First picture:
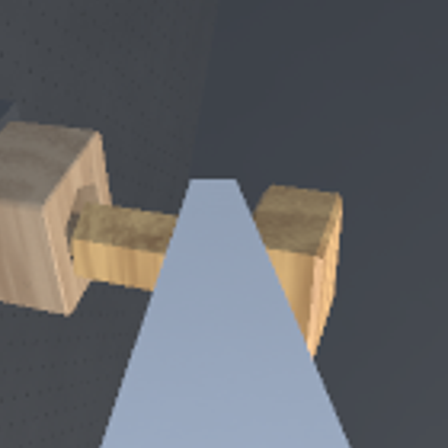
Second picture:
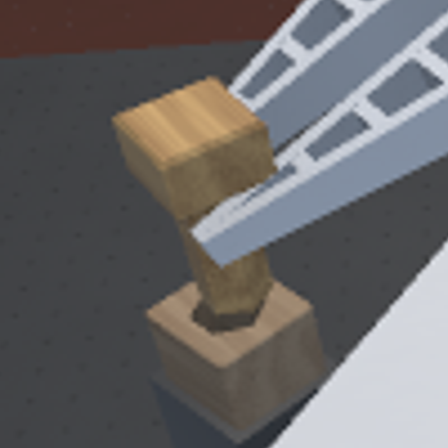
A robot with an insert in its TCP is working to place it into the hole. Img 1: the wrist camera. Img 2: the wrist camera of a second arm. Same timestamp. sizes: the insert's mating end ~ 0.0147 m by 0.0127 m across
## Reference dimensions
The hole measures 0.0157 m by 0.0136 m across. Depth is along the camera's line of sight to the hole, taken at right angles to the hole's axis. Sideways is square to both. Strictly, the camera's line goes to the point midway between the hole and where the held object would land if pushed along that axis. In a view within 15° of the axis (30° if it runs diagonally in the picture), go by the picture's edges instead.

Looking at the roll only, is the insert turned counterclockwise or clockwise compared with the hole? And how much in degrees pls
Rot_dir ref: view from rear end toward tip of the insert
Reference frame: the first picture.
Clockwise, 11°
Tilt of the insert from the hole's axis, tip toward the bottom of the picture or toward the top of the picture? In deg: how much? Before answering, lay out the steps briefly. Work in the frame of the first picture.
Tip at (88, 239)
30 mm back along its center line: (256, 267)
If it were straight, that would be at (256, 267)
The difference has a component of 0.6 px toward the bottom of the picture
At about 6.12 px/mm, that's 0.6 / 6.12 = 0.1 mm
Its rear end leans asin(0.1 / 30) = 0° that way
=> 0°
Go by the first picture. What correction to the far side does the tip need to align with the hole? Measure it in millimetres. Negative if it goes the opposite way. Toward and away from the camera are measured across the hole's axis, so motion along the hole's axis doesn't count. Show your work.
The first picture: tip at (88, 239), hole at (84, 223)
The second picture: tip at (237, 291), hole at (228, 308)
Let g be the gap along the axis, d the offset away from the first picture's camera, and s the offset downward in the first picture
s ≈ 2.6 mm
In the first picture it looks 1.1 mm out along the axis: 0.92 g + 0.4 d = 1.1
In the second picture it looks 2.5 mm across the axis (right is positive): -0.97 d + 0.26 s = 2.5
Solving: g = 2.0 mm, d = -1.9 mm
=> 1.9
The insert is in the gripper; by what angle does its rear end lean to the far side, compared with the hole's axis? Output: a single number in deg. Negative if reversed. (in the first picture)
0
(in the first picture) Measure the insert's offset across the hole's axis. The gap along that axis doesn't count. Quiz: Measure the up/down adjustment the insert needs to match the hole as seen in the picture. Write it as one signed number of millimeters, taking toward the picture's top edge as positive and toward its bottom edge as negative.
+2.6 mm
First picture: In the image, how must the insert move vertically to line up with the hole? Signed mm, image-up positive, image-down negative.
+2.6 mm
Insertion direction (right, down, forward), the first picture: [-0.95, -0.15, 0.26]
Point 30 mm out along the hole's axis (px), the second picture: (194, 189)
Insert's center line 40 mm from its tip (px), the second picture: (190, 126)
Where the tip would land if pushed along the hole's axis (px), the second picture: (239, 299)
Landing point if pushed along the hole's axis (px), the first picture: (77, 237)
